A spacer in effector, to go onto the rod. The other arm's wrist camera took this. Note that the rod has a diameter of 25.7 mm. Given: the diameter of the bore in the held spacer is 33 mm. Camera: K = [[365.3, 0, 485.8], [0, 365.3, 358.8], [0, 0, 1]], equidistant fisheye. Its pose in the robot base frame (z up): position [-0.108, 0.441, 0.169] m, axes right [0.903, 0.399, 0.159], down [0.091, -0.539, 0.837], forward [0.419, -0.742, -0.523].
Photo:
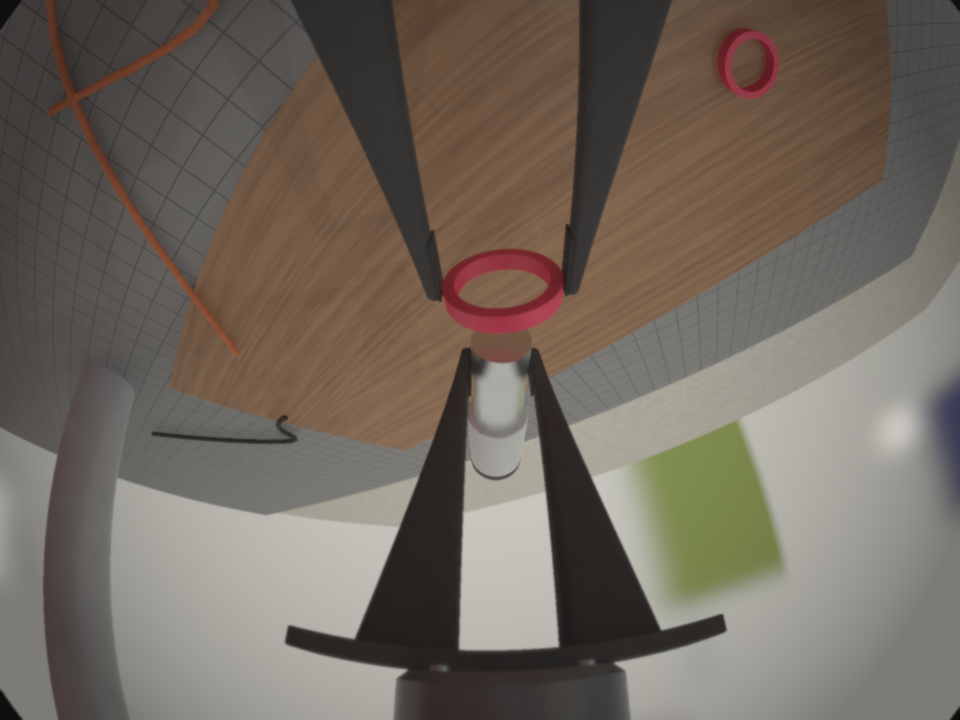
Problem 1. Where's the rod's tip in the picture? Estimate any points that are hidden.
(501, 339)

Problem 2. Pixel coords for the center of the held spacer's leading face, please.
(503, 294)

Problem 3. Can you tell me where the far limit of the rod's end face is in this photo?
(502, 318)

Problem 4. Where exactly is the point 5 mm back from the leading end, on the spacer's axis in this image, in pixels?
(502, 283)

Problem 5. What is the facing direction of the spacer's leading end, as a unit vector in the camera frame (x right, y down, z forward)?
[0.12, 0.69, 0.71]

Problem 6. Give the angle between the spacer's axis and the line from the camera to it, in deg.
54.1

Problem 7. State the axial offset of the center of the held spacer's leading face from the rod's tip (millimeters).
29

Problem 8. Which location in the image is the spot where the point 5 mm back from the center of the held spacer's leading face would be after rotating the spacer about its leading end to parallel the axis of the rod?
(504, 283)

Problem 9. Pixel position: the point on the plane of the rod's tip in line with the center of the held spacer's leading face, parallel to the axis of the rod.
(501, 349)

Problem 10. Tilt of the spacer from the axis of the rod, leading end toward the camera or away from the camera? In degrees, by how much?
3.4° toward

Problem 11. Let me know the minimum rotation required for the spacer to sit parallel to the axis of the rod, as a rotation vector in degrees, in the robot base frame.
[5, 1, -6]

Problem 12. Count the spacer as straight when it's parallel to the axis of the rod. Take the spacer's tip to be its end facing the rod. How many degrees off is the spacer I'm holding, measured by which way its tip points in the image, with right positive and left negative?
7.0°

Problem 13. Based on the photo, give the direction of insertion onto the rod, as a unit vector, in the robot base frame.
[0.38, -0.91, 0.14]

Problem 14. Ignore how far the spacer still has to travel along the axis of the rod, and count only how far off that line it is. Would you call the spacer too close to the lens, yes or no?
Yes

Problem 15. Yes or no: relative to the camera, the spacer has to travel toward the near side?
No

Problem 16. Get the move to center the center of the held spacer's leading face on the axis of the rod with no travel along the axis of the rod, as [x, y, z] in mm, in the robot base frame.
[1.3, -0.3, -5.3]
